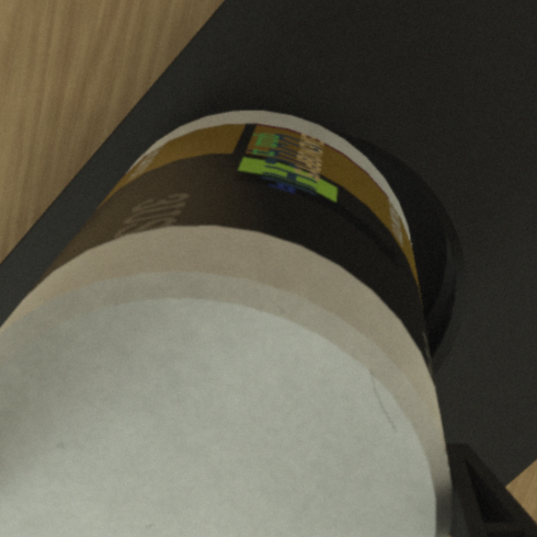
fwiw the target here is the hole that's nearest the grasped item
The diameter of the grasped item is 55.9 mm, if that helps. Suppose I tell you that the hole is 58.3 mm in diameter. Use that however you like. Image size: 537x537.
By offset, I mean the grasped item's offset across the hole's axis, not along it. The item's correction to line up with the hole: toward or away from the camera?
Away
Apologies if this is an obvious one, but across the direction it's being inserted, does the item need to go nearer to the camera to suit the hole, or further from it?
further
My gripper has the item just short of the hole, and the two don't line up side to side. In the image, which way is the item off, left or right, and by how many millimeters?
Left, 9.3 mm
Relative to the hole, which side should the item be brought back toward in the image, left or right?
Right
